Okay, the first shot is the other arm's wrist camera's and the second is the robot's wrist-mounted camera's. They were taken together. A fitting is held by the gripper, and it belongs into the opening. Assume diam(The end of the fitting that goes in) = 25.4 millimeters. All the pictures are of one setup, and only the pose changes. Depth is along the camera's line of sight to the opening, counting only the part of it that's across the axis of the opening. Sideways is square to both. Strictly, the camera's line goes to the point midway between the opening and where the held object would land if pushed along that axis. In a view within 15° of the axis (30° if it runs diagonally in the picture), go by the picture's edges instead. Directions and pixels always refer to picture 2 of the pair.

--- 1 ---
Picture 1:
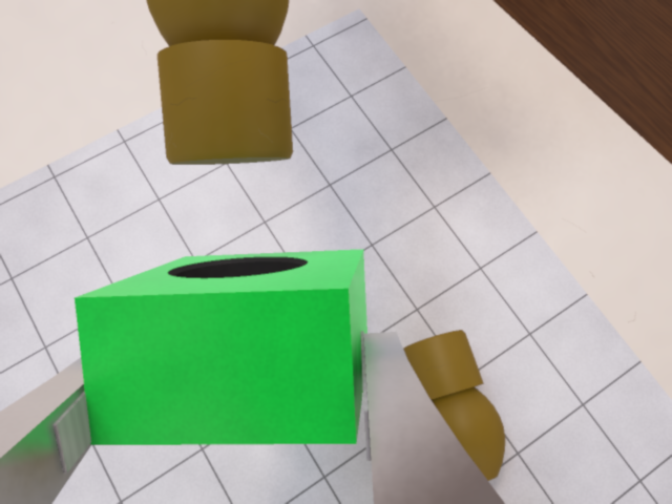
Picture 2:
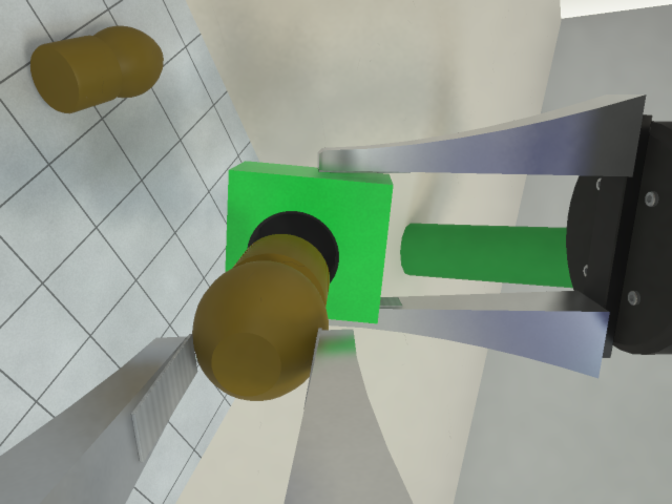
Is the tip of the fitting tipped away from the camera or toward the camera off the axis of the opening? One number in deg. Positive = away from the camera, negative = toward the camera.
0

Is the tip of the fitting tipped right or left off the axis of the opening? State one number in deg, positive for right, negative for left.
0

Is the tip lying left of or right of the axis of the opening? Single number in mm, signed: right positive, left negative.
0.0
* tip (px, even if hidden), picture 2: [283, 278]
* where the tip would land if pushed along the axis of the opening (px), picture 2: [292, 256]
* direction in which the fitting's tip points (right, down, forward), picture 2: [0.04, -0.26, 0.96]

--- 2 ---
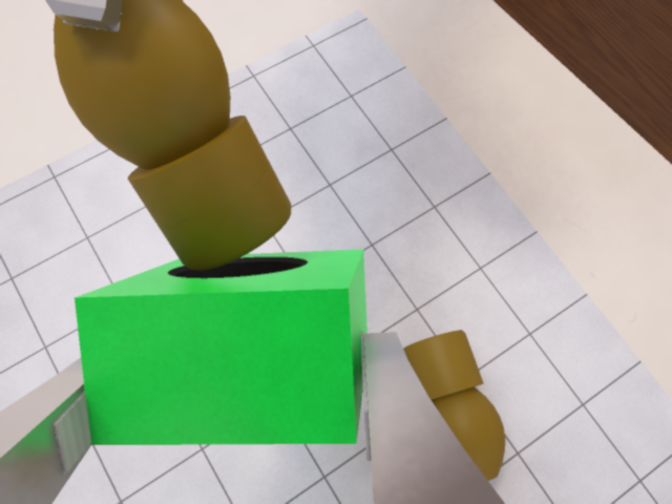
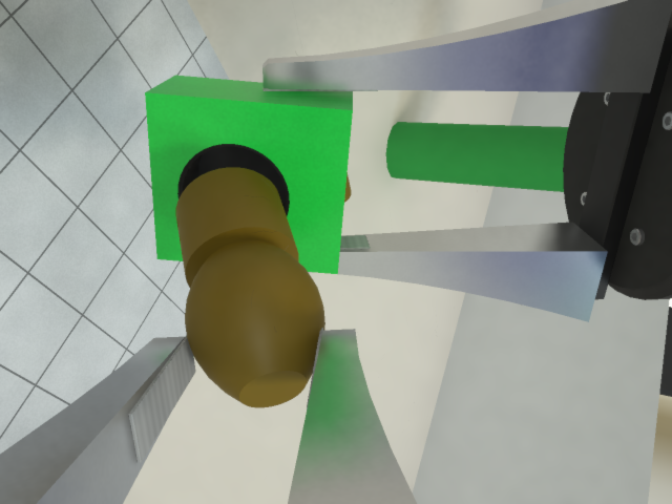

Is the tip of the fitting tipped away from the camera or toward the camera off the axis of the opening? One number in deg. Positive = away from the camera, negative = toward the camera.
-10

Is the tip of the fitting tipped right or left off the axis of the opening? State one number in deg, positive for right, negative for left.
-27

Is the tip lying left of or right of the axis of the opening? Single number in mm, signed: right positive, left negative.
-0.3
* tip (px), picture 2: [228, 206]
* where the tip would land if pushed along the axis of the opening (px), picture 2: [233, 196]
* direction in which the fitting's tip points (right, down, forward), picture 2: [-0.28, -0.72, 0.63]
